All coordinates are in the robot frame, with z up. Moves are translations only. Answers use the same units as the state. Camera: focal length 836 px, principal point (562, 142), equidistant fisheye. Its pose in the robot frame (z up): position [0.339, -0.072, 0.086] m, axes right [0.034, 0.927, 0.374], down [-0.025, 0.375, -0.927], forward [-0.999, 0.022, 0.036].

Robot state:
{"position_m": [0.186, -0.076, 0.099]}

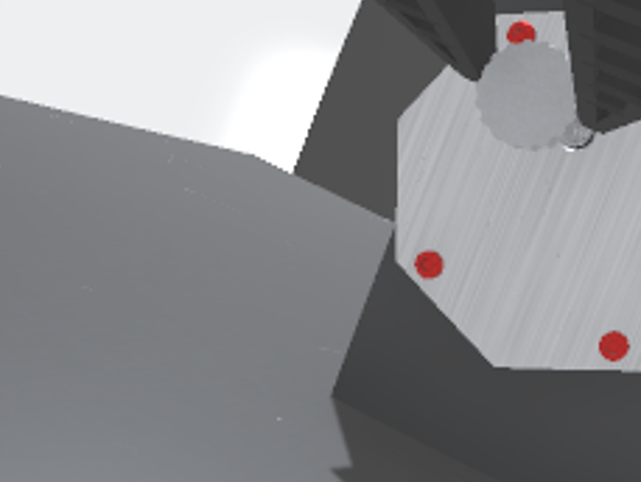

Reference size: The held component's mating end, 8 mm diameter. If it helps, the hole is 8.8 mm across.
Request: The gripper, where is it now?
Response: [0.186, -0.076, 0.099]
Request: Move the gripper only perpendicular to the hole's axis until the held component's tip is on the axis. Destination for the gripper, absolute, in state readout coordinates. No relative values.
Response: [0.186, -0.076, 0.099]
